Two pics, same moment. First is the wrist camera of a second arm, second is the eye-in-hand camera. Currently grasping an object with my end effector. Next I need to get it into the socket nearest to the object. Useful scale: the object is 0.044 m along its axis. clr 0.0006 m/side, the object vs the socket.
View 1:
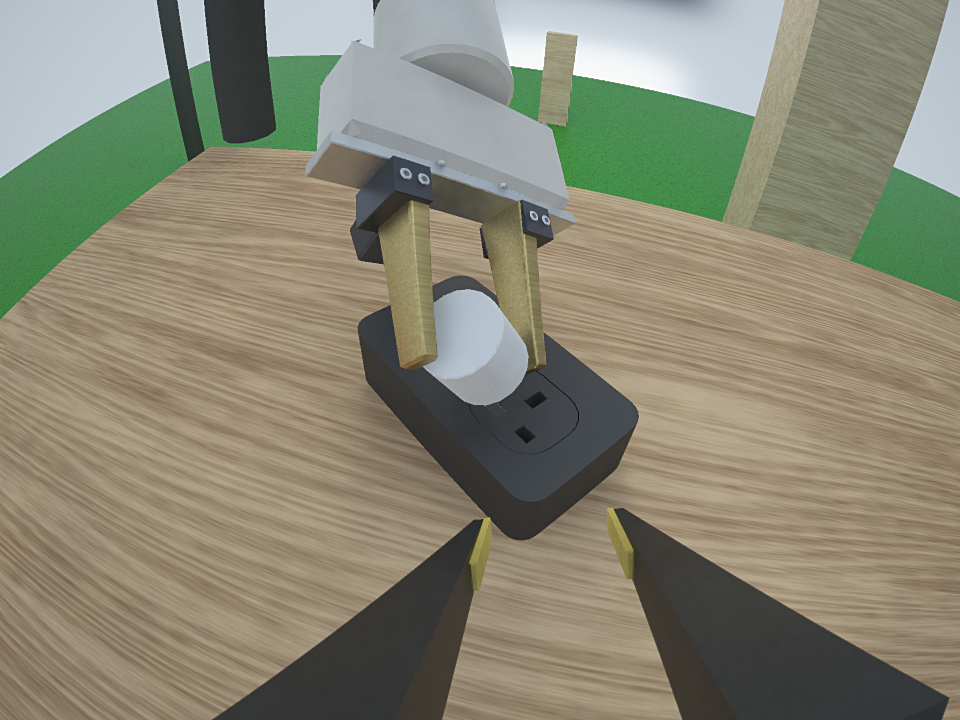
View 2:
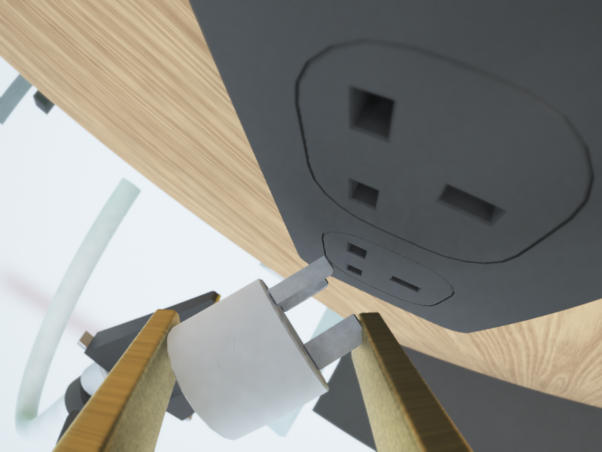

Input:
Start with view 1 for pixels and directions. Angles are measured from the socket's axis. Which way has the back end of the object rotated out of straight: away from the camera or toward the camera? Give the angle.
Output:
Toward the camera, 22°
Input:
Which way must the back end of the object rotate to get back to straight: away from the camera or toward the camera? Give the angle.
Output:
Away from the camera, 22°
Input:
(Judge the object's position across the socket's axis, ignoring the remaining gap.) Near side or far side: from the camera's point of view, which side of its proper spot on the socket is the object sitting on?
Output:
Far side
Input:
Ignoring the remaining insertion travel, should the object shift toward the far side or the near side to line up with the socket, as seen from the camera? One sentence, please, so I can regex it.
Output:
It should shift toward the near side.
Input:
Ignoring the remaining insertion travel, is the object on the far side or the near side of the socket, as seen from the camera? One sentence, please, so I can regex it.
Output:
It is on the far side.
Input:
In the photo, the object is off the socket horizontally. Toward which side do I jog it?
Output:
The right side
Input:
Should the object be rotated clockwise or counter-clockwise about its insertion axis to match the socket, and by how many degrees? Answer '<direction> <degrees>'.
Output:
counter-clockwise 6
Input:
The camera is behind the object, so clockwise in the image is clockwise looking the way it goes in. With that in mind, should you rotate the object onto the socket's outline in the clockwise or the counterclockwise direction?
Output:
Rotate it in the counterclockwise direction.
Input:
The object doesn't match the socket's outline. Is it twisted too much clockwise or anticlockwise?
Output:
clockwise
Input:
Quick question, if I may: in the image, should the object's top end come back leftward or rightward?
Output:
It should come back 22° rightward.
